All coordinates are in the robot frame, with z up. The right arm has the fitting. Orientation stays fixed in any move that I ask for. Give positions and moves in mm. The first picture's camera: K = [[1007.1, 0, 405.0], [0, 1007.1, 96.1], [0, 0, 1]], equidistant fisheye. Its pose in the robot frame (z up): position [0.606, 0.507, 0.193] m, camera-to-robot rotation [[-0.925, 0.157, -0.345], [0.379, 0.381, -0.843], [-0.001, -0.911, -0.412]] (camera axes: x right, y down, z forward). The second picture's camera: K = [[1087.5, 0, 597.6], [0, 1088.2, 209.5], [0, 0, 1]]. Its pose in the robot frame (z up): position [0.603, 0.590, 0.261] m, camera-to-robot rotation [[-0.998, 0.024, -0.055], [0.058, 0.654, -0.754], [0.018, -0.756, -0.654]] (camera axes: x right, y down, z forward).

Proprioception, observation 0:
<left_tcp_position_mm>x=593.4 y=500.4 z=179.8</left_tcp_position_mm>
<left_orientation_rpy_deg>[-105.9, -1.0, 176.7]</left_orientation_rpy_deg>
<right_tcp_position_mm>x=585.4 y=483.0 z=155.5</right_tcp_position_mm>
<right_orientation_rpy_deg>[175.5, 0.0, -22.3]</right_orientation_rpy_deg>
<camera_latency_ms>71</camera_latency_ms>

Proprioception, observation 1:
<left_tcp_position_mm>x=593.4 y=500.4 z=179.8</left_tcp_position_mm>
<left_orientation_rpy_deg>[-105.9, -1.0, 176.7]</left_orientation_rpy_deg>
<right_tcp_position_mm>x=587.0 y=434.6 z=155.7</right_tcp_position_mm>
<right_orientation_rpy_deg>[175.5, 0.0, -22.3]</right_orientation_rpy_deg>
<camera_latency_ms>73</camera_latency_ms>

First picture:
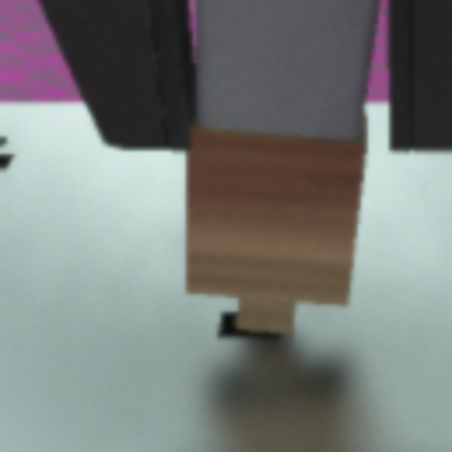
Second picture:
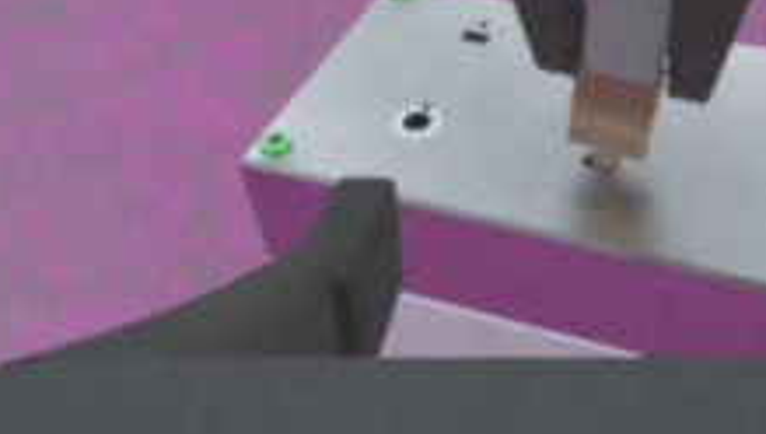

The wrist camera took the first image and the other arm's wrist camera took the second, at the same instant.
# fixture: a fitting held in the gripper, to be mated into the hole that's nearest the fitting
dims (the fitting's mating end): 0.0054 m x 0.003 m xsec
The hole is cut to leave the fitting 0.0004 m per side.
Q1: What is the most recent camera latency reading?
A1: 73 ms
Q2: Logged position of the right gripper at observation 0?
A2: x=585.4 y=483.0 z=155.5
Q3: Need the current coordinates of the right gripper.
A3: x=587.0 y=434.6 z=155.7
